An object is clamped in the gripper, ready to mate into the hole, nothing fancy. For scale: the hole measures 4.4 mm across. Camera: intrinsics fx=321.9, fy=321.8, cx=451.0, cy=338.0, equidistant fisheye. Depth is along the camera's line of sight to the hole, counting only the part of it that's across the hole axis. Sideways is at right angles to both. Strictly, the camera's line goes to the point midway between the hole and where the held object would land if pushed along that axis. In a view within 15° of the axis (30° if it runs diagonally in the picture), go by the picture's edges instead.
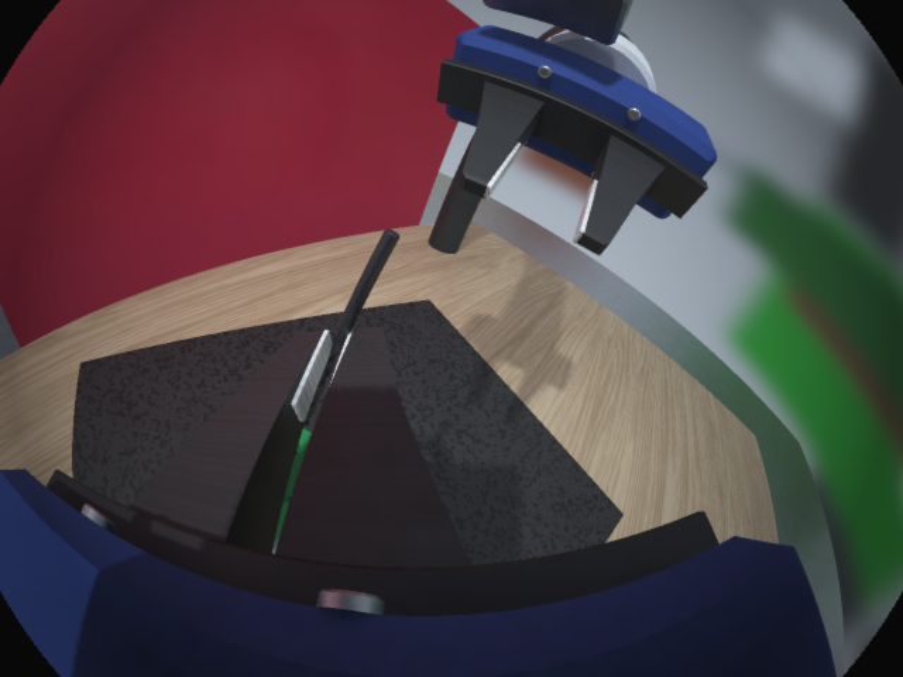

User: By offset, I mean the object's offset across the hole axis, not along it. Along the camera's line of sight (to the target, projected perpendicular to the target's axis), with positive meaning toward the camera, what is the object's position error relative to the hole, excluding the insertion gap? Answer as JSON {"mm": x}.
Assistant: {"mm": -5.6}

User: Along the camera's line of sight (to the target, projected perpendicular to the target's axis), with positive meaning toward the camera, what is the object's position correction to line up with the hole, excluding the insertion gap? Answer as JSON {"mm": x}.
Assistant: {"mm": 5.6}

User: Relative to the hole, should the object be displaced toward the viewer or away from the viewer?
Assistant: Toward the viewer

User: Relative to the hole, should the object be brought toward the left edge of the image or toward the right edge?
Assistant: It should be brought toward the left edge.

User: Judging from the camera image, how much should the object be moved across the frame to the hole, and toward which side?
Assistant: 3.9 mm toward the left

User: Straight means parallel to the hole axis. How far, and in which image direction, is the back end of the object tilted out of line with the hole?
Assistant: 18.2° to the right
